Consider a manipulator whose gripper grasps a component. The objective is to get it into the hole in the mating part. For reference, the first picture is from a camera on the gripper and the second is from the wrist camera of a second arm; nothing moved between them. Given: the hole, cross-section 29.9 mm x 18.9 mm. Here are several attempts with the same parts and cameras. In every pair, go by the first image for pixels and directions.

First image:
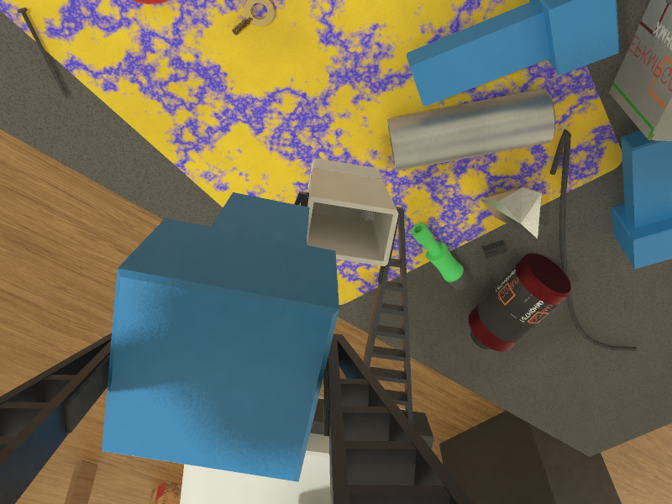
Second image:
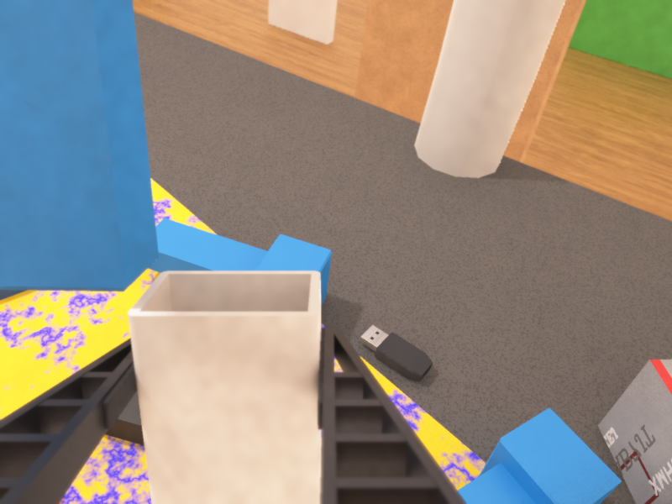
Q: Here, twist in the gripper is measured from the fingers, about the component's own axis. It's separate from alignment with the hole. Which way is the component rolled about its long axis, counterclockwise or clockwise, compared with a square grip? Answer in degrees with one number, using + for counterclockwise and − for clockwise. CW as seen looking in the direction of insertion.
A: -10.3

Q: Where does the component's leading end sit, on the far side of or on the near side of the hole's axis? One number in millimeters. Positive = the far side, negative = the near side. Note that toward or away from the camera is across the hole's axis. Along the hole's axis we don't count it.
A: -2.8

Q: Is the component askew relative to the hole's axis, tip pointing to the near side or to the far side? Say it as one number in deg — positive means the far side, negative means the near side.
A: 0.0
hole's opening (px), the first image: [349, 232]
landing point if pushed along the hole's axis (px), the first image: [268, 218]
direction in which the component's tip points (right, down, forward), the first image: [-0.01, -0.34, 0.94]
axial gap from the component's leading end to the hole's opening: 2.9 mm

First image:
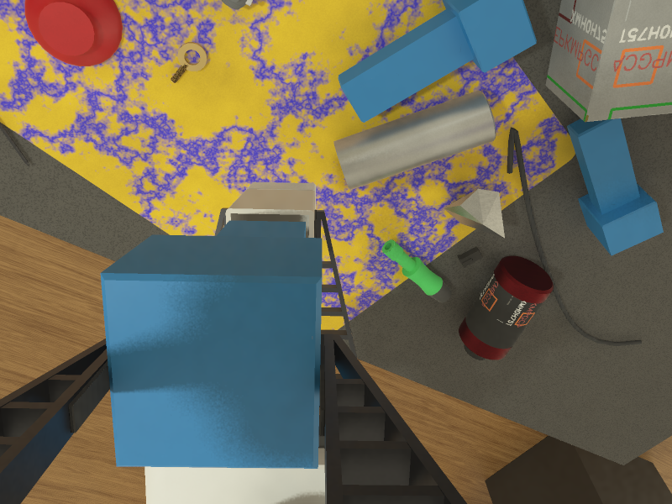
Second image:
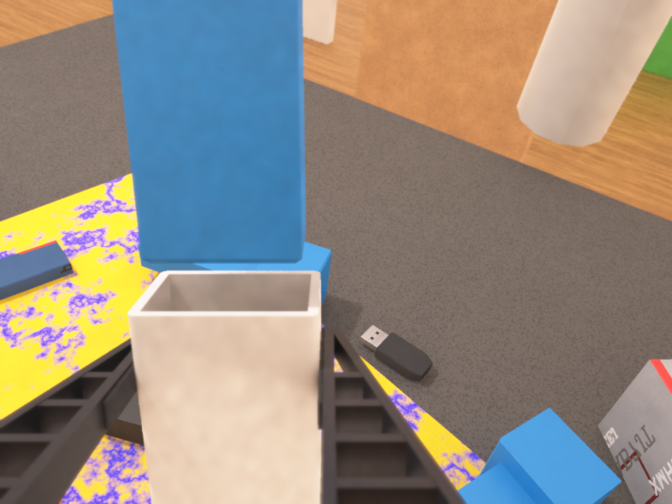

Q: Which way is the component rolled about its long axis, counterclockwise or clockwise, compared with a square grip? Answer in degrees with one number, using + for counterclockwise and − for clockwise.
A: 0.0

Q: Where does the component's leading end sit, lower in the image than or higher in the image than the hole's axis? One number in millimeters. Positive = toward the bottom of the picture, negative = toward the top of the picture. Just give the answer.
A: -0.2

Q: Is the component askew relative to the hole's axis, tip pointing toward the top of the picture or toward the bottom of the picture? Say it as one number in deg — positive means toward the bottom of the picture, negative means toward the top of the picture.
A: 0.0
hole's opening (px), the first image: [270, 238]
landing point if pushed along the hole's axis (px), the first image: [270, 237]
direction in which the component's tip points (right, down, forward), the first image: [-0.02, -0.25, 0.97]
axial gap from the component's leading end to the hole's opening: 8.2 mm

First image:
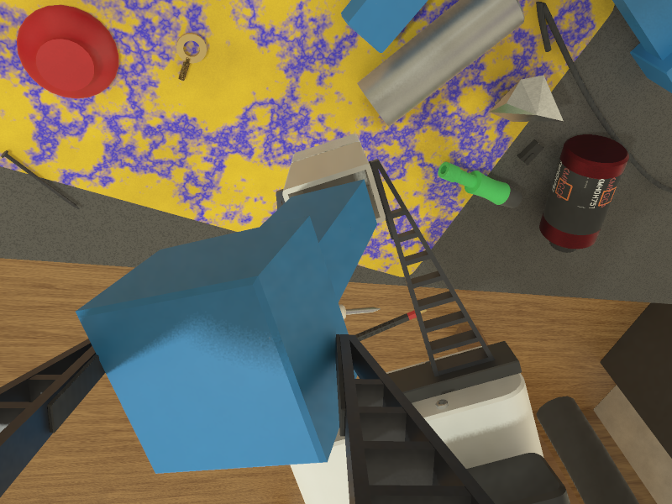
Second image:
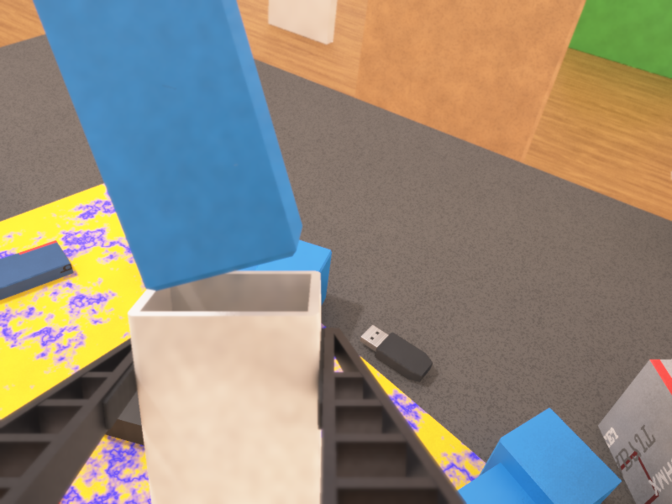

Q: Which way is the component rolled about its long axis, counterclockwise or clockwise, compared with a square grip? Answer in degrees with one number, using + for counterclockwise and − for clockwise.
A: 19.0

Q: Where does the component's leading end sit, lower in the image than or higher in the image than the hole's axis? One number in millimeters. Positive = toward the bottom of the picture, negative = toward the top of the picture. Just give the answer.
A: -0.3

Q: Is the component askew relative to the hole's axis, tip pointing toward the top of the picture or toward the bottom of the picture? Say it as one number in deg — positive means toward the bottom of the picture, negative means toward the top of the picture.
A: -3.3
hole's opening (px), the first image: [334, 206]
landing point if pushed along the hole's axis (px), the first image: [334, 205]
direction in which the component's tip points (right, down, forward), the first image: [0.24, -0.38, 0.89]
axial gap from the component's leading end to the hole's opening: 6.0 mm
